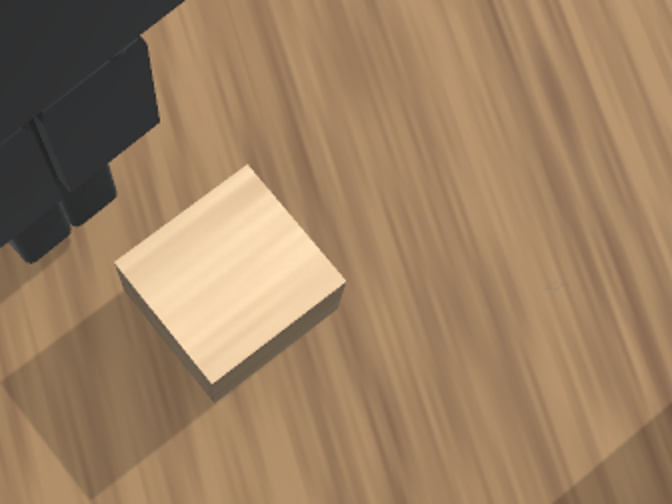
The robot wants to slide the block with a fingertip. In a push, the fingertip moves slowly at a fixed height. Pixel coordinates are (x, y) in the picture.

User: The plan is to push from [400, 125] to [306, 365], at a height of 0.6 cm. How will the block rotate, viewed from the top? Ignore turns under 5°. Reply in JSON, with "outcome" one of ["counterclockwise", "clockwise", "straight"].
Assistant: {"outcome": "clockwise"}
